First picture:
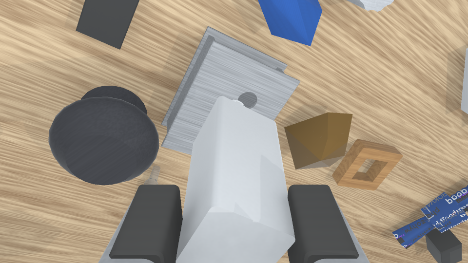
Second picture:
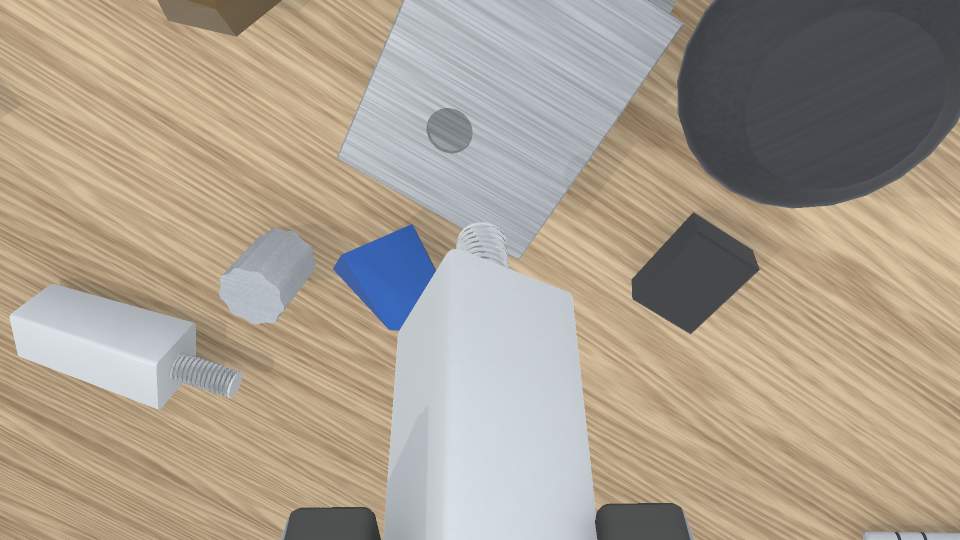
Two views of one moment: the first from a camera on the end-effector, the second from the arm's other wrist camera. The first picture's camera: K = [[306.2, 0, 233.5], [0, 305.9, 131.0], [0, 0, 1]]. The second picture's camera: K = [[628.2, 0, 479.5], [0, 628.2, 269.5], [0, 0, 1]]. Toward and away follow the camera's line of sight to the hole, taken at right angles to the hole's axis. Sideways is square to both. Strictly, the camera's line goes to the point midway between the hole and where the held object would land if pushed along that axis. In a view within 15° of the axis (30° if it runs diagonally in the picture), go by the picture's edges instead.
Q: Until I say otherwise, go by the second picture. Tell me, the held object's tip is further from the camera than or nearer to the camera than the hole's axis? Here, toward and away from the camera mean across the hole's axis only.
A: Further
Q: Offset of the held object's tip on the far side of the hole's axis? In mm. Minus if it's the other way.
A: +6.0
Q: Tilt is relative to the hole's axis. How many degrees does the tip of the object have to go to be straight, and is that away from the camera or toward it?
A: 3°, away from the camera
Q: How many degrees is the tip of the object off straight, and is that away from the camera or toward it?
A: 3°, toward the camera
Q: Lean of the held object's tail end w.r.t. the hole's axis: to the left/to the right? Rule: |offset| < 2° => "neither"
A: Right
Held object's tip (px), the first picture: (233, 110)
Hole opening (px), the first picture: (247, 100)
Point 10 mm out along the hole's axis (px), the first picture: (251, 111)
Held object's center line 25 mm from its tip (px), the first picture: (233, 140)
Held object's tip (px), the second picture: (482, 241)
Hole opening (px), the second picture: (449, 131)
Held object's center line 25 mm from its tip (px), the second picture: (483, 333)
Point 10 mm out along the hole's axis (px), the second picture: (439, 147)
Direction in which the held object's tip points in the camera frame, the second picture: [-0.01, -0.65, 0.76]
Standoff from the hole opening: 26.5 mm
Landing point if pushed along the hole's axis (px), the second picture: (502, 184)
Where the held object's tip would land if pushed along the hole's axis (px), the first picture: (224, 81)
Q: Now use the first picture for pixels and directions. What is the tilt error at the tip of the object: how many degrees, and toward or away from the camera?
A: 11° away from the camera
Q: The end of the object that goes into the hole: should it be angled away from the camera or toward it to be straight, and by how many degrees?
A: Toward the camera, 11°
